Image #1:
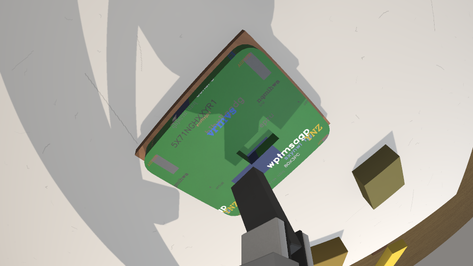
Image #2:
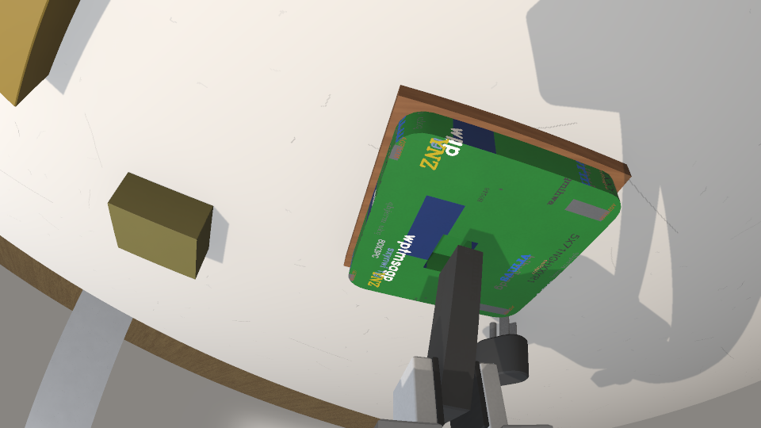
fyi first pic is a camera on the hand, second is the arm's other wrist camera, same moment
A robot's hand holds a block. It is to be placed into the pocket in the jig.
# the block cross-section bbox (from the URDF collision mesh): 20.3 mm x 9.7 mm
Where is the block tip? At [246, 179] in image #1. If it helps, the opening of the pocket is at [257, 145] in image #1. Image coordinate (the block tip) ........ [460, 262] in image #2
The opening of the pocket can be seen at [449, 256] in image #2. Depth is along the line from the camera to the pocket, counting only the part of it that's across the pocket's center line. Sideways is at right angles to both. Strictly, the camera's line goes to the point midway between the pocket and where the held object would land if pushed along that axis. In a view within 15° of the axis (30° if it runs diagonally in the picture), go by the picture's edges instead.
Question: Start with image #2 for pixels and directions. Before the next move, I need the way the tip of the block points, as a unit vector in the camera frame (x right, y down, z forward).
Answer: [0.19, -0.73, 0.66]
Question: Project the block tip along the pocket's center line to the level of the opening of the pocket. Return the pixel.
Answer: [460, 230]
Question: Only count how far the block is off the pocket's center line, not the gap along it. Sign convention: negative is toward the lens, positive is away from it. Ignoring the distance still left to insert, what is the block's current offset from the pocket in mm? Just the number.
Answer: -17.5
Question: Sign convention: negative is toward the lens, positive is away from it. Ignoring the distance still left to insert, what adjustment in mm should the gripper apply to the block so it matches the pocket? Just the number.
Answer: 17.5
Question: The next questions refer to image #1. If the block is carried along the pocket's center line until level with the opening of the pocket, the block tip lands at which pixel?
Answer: [241, 165]
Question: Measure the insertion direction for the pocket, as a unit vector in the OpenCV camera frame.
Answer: [-0.21, -0.48, 0.85]
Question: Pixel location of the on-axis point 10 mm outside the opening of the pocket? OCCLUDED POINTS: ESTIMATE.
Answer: [262, 154]
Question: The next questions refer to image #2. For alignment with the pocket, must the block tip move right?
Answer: no
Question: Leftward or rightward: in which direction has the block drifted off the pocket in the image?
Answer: Rightward
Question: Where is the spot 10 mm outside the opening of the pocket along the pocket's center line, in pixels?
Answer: [448, 275]
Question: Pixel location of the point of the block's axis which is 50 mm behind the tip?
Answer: [445, 390]
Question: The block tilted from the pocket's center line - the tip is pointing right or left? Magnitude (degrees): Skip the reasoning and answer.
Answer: right, 4°
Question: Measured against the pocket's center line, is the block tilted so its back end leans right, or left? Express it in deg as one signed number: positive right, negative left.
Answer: -4
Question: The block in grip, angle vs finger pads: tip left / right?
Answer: right
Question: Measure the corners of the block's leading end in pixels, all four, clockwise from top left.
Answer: [459, 244], [481, 251], [461, 278], [441, 272]
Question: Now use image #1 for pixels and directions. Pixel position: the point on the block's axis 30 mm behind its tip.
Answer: [262, 215]
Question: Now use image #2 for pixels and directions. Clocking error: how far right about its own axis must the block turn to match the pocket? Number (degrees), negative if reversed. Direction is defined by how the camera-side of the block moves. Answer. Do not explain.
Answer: 1
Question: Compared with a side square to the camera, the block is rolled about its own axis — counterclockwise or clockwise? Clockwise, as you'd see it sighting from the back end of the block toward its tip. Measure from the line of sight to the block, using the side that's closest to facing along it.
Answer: clockwise
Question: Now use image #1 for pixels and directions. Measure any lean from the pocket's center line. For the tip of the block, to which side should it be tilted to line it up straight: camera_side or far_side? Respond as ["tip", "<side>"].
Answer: ["tip", "far_side"]
